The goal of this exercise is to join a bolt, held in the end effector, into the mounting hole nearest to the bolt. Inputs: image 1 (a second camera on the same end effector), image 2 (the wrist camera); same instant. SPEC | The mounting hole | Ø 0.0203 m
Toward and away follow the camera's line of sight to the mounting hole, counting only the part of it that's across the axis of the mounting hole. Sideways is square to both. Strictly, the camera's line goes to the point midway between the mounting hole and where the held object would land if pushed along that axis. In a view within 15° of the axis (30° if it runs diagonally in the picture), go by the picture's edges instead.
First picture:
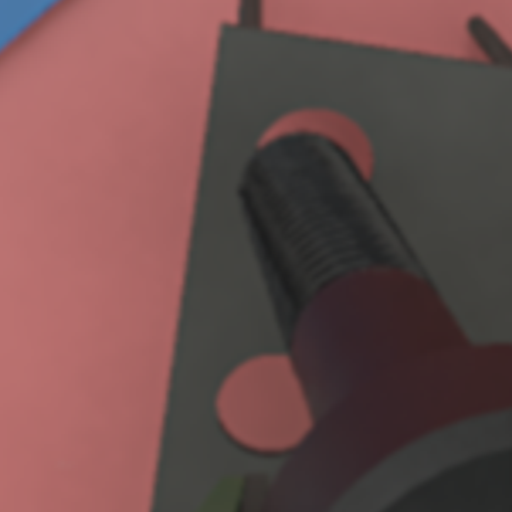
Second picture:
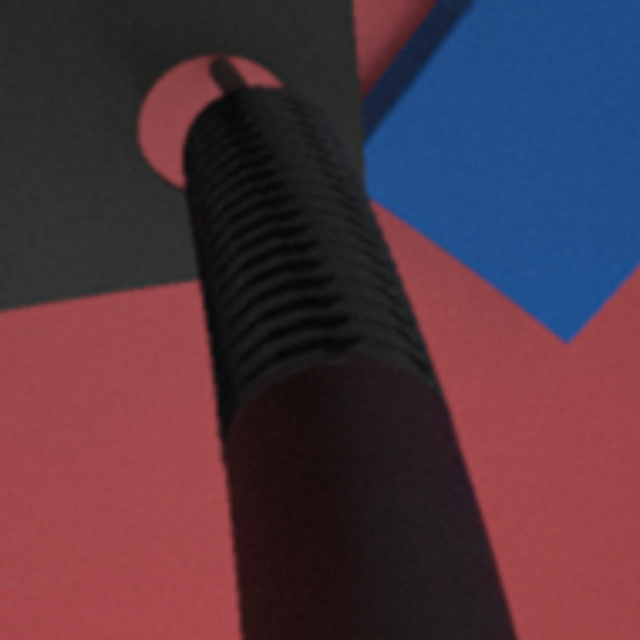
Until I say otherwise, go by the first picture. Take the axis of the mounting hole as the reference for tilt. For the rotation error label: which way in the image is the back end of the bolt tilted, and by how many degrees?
Right, 7°

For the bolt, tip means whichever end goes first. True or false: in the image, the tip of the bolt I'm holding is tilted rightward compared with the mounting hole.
False

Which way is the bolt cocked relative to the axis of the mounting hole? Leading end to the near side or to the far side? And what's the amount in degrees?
near side, 1 deg
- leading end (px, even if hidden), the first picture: x=298, y=186
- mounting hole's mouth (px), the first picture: x=314, y=166
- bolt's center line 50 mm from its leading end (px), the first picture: x=359, y=313
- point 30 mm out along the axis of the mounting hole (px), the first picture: x=322, y=228
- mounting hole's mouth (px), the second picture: x=218, y=129
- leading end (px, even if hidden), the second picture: x=261, y=156
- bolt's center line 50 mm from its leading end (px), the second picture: x=326, y=394
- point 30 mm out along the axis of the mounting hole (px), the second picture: x=276, y=229
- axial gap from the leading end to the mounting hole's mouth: 11.1 mm
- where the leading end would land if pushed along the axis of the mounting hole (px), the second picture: x=241, y=124
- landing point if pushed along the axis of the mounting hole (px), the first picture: x=296, y=166
